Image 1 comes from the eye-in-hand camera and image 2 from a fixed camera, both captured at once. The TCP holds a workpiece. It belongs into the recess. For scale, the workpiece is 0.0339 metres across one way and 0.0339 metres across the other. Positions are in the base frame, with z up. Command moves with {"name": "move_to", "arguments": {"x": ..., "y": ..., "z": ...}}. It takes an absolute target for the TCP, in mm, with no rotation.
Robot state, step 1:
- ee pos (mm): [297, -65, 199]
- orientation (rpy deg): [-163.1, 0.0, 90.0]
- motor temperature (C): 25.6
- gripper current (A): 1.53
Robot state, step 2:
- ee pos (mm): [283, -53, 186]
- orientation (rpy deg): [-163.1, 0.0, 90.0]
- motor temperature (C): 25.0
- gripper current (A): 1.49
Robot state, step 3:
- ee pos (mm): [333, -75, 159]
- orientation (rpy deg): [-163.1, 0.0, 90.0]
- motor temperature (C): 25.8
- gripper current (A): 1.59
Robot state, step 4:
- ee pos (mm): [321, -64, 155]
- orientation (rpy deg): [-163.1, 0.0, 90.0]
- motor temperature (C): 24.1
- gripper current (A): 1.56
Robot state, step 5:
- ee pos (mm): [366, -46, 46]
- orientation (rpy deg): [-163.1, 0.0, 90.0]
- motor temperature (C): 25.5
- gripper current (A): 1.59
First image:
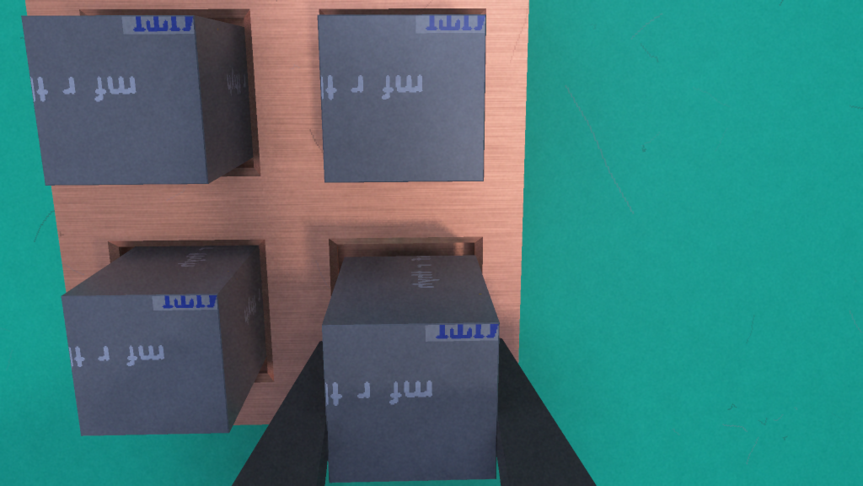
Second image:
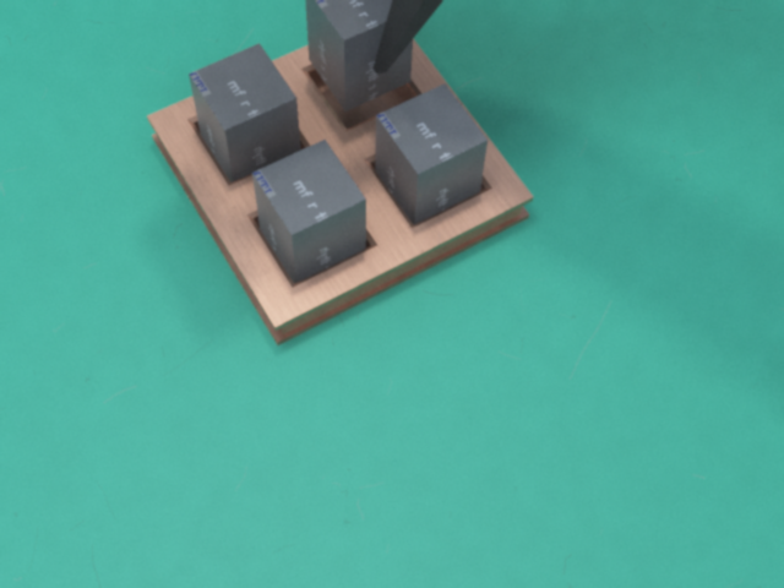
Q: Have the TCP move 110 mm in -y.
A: {"name": "move_to", "arguments": {"x": 366, "y": -156, "z": 46}}
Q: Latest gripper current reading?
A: 1.59 A
